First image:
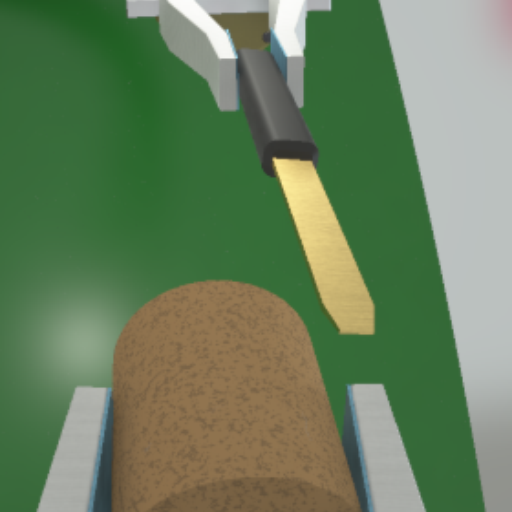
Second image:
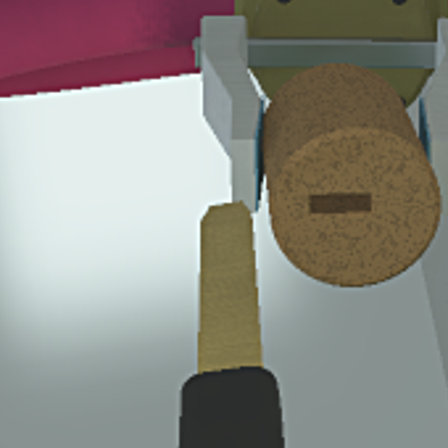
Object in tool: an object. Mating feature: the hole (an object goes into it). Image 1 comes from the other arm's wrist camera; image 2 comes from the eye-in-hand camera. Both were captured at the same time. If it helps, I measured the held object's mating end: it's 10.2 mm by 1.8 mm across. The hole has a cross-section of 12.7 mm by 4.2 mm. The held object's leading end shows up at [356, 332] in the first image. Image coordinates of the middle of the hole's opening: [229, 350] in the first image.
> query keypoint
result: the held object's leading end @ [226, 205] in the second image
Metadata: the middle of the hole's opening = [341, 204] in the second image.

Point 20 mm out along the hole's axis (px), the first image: [219, 291]
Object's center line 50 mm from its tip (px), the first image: [309, 207]
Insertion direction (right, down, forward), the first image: [0.09, 0.44, -0.90]
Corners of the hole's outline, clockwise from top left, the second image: [311, 195], [372, 194], [371, 213], [310, 214]
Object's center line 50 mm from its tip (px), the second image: [229, 317]
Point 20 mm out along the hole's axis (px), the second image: [350, 244]
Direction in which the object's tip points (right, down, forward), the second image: [0.02, -0.44, 0.90]
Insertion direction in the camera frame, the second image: [0.02, -0.44, 0.90]
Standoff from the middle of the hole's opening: 1 mm
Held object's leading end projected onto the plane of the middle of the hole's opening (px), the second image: [226, 202]
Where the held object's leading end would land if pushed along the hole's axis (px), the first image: [358, 336]

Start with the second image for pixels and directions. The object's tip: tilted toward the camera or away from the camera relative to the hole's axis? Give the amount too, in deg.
0 deg

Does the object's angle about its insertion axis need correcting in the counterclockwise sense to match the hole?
No.

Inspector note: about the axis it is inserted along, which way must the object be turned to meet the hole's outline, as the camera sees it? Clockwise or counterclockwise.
clockwise

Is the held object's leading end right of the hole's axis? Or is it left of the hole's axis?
Left

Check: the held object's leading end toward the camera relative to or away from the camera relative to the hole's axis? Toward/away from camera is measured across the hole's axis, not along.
Toward

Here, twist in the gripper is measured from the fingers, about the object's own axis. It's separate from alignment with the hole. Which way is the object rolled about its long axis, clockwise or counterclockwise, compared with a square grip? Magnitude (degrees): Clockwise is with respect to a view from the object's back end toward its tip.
Counterclockwise, 8 deg
